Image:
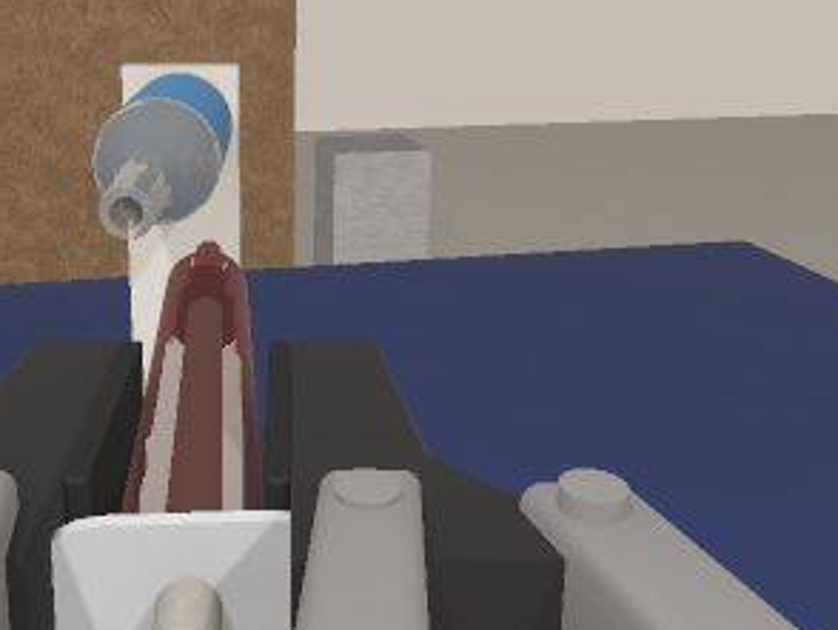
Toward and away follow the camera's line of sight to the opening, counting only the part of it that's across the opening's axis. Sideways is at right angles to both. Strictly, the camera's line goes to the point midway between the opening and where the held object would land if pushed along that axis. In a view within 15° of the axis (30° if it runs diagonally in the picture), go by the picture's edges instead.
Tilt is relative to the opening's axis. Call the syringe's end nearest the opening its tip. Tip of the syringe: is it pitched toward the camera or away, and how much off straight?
Away, 4°
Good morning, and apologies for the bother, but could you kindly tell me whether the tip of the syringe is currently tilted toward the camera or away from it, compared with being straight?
Away
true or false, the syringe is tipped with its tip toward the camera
false
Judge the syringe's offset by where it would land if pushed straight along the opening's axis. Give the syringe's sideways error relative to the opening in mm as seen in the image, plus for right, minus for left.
+16 mm
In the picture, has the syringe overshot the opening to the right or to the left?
It has overshot to the right.
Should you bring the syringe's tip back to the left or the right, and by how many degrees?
The right, 2°
